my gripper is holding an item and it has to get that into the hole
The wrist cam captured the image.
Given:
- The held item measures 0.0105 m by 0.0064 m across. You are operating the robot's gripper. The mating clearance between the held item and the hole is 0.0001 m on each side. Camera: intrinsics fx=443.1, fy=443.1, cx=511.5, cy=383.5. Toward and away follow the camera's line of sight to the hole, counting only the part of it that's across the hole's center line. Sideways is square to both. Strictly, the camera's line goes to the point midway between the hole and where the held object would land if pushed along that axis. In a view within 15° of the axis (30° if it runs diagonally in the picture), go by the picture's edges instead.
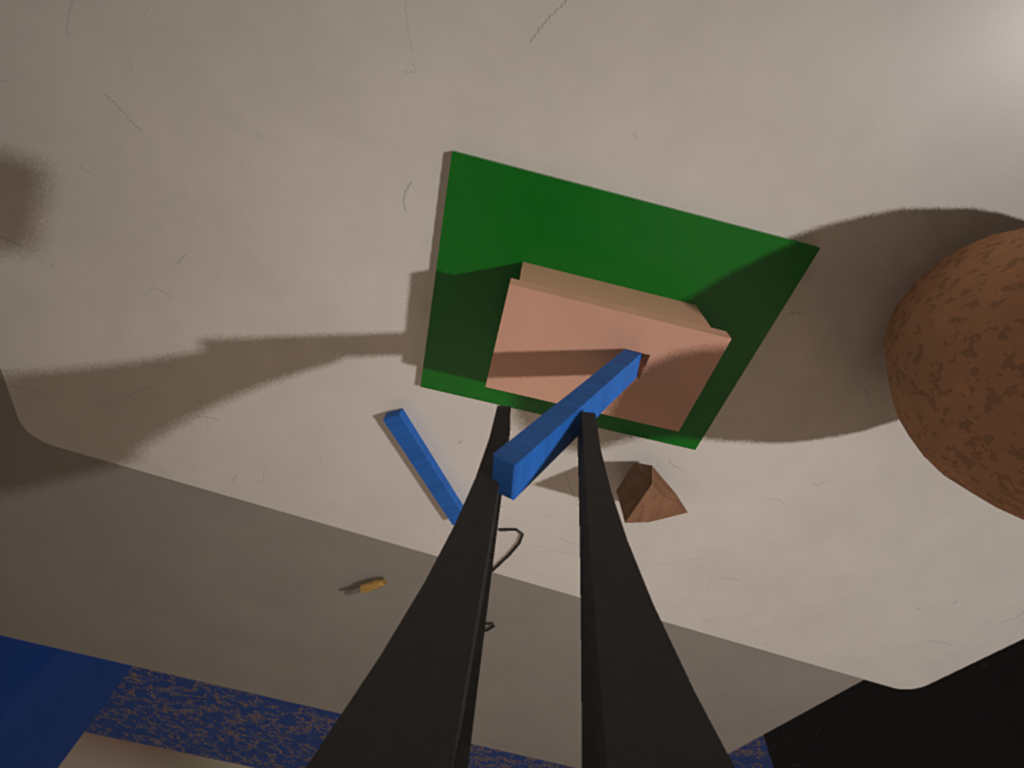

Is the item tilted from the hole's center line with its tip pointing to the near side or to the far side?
Far side
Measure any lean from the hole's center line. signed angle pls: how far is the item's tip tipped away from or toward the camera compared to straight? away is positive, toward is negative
+20°
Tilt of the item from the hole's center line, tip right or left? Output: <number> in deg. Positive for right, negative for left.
22
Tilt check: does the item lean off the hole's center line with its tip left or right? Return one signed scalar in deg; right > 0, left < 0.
22
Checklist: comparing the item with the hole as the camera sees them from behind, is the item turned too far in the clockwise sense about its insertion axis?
No
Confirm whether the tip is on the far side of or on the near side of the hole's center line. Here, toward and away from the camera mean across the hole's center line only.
Near side
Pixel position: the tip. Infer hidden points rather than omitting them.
(631, 363)
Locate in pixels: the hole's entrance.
(635, 365)
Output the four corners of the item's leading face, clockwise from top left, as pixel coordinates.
(627, 349), (640, 353), (635, 376), (622, 372)
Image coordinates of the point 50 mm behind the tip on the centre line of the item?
(576, 411)
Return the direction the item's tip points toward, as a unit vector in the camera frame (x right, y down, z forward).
[0.54, -0.33, 0.78]
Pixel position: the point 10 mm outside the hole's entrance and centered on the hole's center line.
(639, 378)
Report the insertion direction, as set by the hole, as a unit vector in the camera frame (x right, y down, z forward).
[0.08, -0.55, 0.83]
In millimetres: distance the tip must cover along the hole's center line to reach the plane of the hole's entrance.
2.1 mm
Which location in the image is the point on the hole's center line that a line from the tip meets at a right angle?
(636, 367)
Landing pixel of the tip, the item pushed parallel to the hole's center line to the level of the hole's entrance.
(630, 360)
